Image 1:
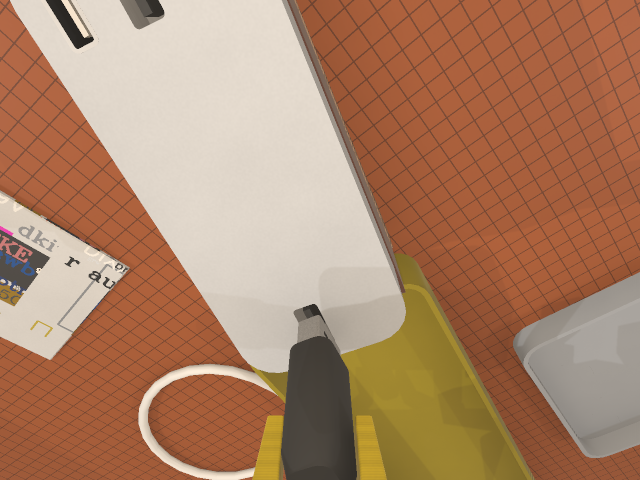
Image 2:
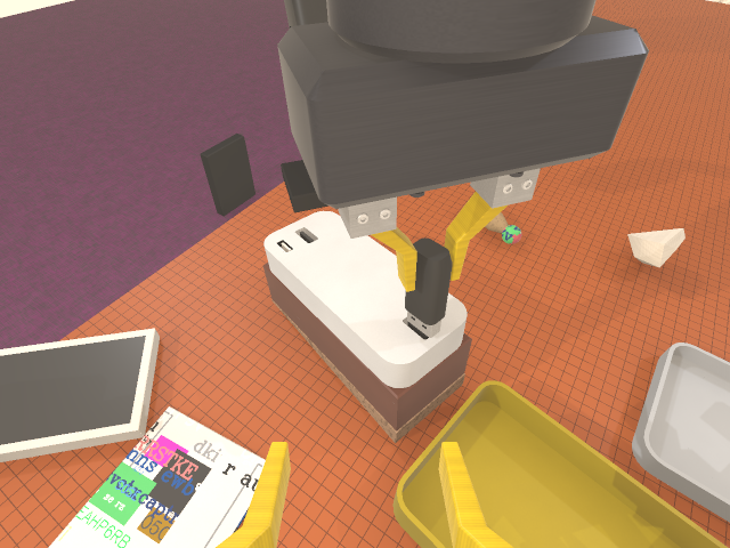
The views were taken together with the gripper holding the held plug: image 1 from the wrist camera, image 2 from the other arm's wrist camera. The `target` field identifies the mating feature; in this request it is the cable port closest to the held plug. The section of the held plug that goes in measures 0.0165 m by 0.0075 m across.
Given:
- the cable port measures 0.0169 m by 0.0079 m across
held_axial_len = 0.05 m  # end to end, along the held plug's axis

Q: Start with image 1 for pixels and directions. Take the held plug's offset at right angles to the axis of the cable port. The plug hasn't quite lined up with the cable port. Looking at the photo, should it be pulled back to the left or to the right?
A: It should be pulled back to the left.
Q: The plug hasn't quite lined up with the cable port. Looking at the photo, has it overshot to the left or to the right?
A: It has overshot to the right.
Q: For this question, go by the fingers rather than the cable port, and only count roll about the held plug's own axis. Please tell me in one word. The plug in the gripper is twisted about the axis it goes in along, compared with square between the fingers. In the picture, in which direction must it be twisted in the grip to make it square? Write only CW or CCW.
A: CW
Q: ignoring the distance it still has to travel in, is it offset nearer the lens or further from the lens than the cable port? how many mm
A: further from the lens, 1.9 mm
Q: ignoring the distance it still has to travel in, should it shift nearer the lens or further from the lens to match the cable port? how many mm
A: nearer the lens, 1.9 mm
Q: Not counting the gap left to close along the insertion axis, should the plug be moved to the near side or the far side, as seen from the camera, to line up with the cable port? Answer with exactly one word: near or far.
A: near
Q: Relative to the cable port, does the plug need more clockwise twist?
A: Yes.
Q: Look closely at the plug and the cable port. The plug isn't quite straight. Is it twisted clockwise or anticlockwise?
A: anticlockwise
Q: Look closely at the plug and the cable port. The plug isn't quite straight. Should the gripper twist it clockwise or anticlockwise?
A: clockwise
